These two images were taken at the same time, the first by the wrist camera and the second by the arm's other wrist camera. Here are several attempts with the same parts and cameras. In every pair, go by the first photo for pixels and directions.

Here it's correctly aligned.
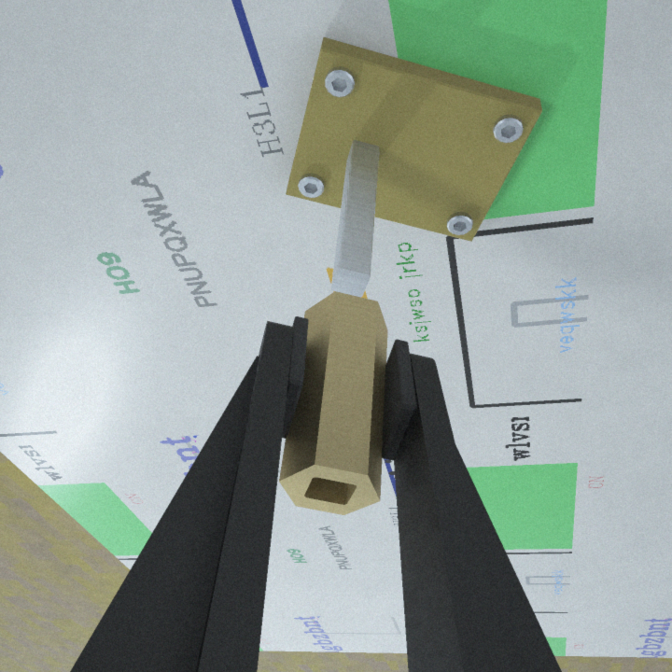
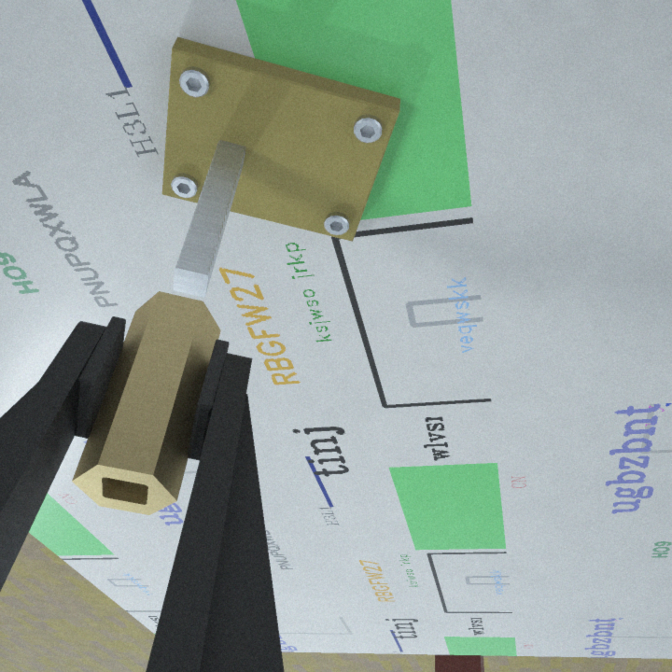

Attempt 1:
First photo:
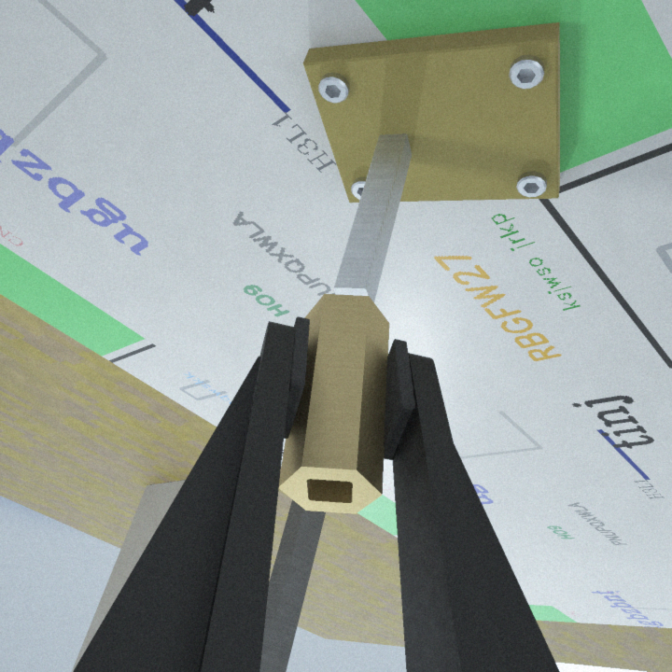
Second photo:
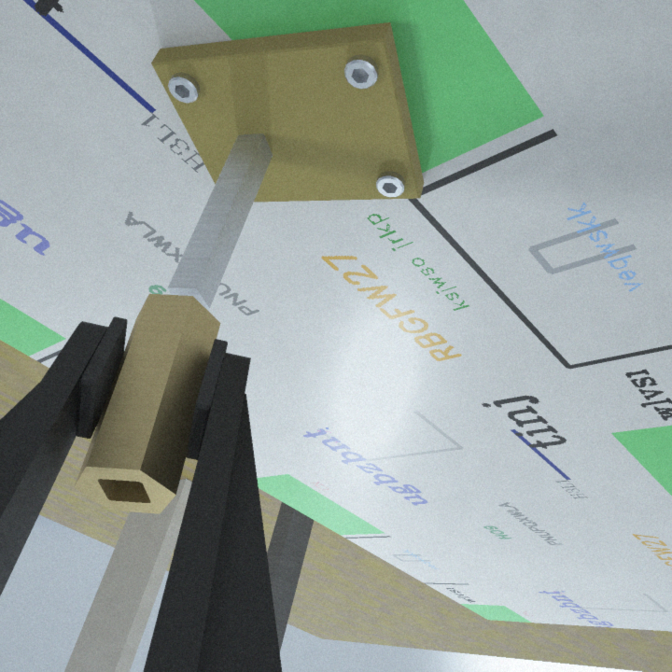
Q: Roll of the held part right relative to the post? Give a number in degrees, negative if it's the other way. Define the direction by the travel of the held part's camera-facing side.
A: 13.2

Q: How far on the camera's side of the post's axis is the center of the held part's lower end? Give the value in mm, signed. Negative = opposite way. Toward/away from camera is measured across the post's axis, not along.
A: 0.0

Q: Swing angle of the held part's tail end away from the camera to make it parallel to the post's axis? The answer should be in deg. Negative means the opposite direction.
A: 9.3
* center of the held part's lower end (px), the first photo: [346, 319]
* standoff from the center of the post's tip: 4.9 mm

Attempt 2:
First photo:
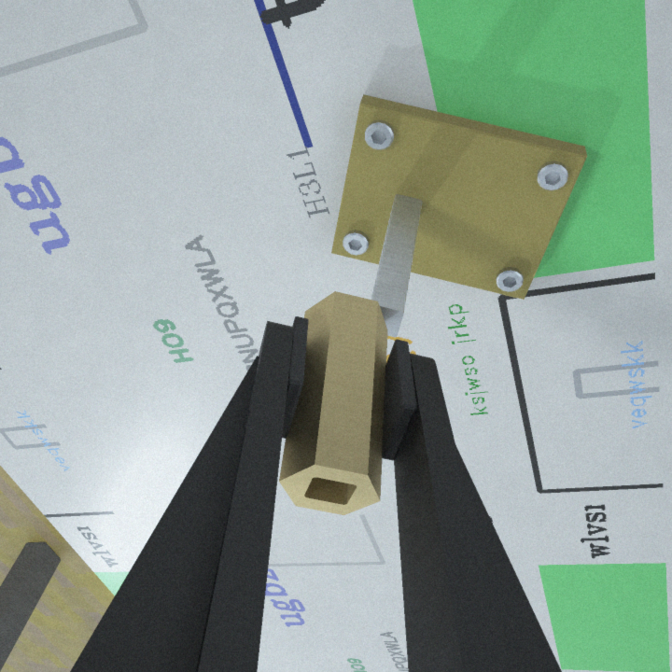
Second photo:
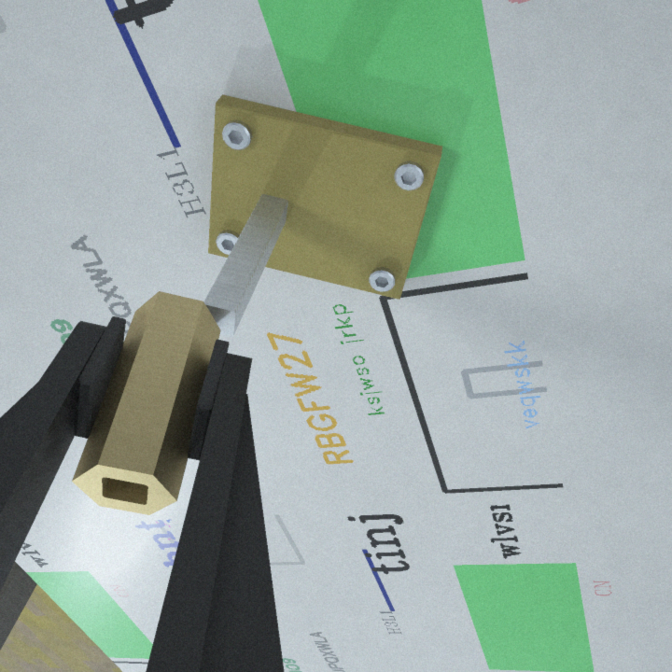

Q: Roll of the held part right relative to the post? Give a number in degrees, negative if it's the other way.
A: 5.8

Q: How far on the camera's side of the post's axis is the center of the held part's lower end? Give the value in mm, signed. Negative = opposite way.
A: 0.2

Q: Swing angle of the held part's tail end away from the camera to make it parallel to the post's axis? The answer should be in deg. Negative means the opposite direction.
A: -8.5
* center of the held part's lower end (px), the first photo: [346, 319]
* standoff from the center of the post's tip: 2.3 mm
